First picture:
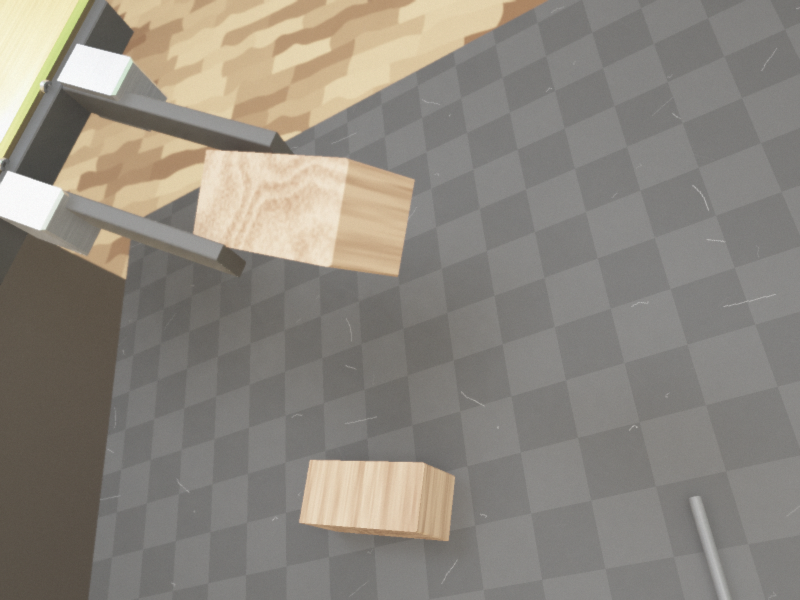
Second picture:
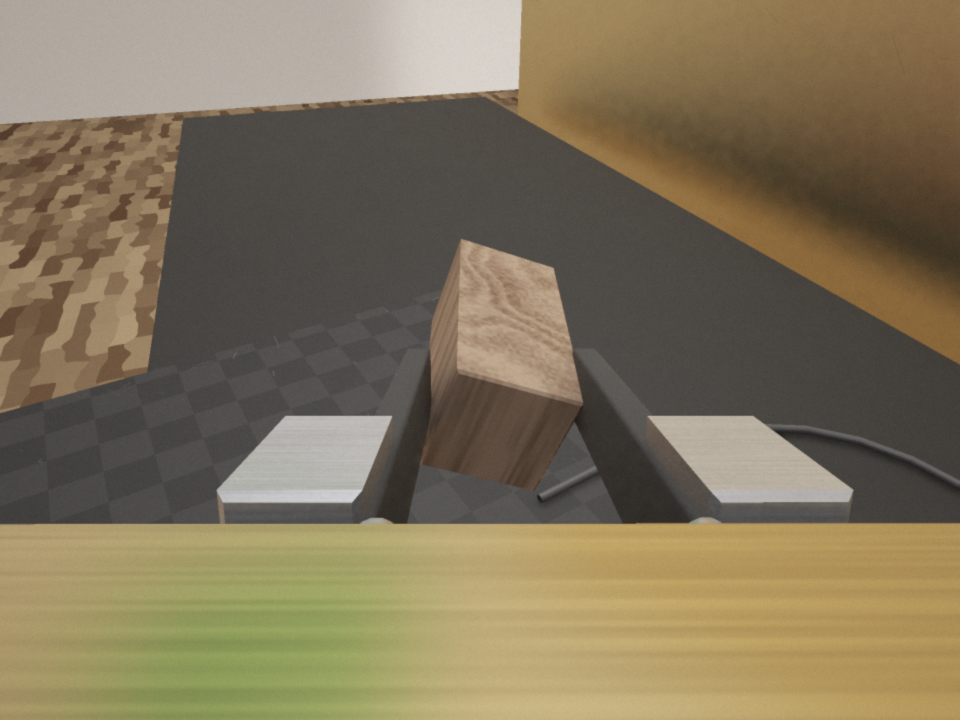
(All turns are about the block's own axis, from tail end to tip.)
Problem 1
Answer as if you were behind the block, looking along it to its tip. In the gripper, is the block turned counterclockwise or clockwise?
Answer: clockwise
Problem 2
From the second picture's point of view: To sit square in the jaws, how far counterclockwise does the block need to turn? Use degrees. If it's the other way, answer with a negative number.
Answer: 19
